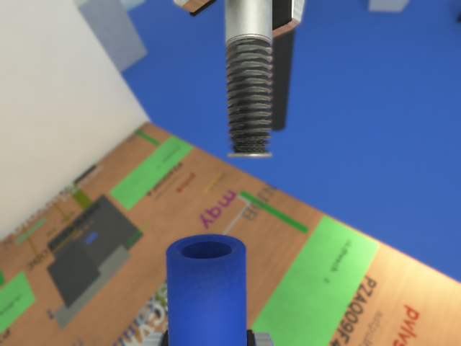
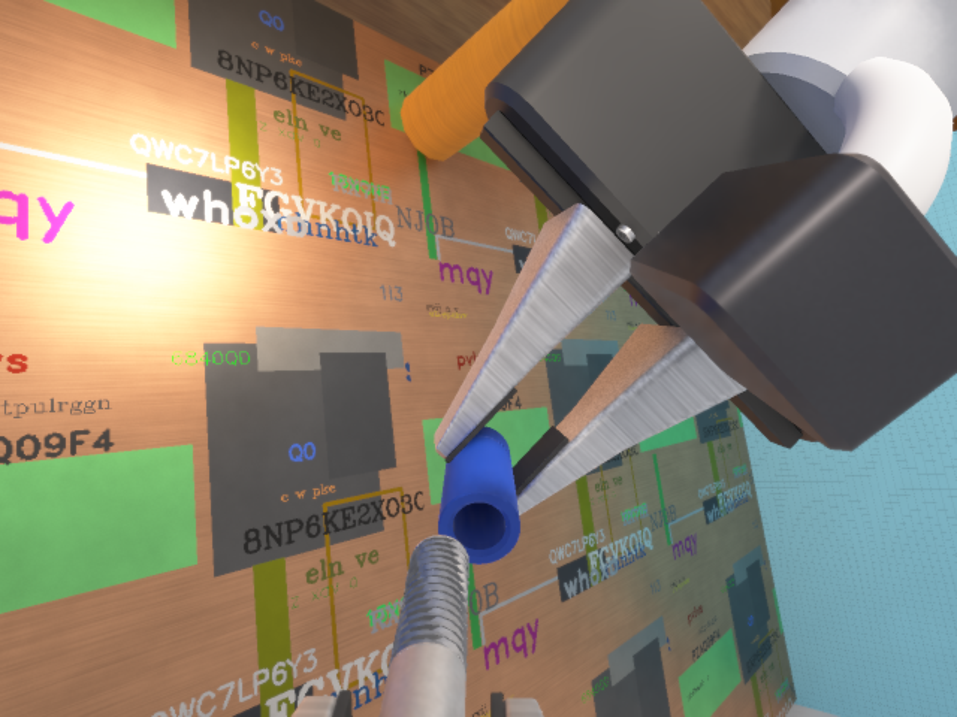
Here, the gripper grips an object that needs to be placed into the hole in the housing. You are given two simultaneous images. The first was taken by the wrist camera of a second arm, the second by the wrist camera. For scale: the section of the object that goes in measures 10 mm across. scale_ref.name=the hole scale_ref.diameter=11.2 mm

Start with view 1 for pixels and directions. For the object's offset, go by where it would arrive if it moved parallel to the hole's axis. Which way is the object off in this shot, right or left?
It's off to the right.
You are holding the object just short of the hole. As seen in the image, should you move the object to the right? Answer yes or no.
No
